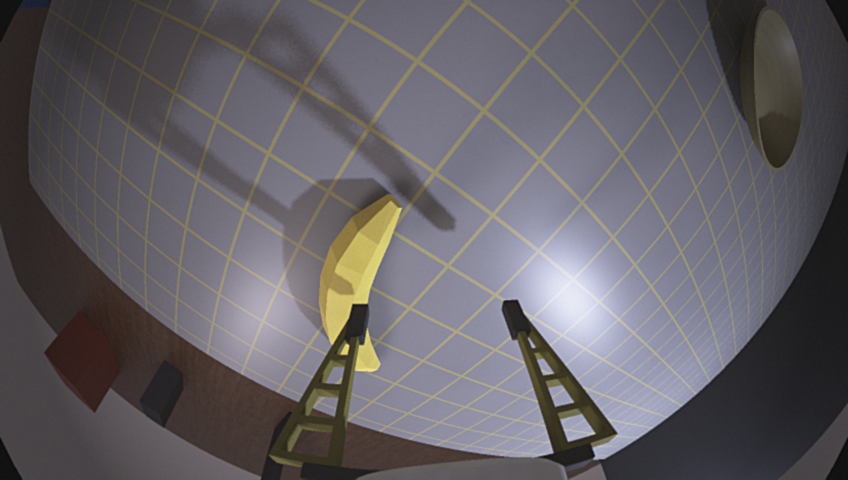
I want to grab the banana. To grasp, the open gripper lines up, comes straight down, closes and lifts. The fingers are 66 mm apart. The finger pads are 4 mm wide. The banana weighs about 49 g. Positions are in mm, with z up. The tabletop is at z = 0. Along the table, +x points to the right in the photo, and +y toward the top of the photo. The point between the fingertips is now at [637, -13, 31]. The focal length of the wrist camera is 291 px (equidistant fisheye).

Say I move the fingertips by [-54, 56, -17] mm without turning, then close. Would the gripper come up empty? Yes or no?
Yes
